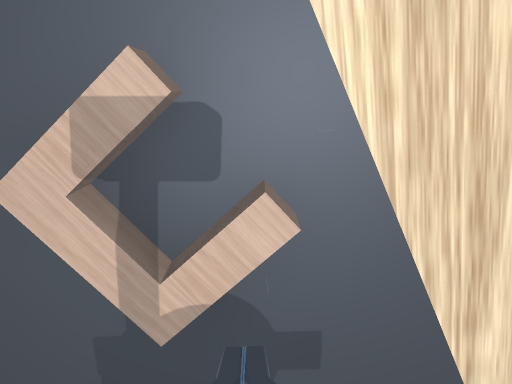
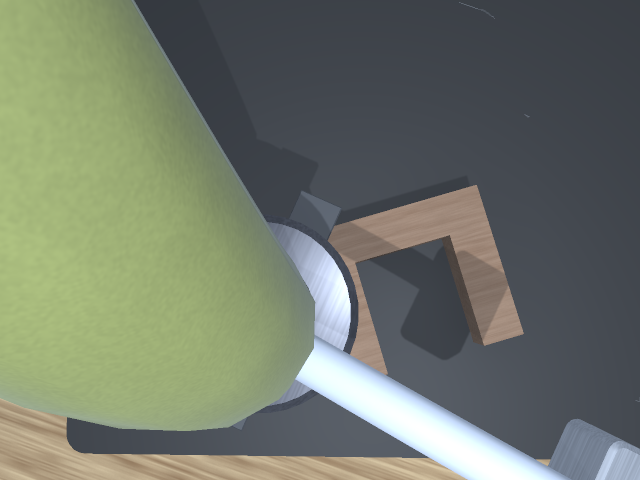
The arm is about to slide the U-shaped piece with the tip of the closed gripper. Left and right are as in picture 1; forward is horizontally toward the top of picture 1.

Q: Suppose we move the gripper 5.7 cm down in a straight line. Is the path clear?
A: No.
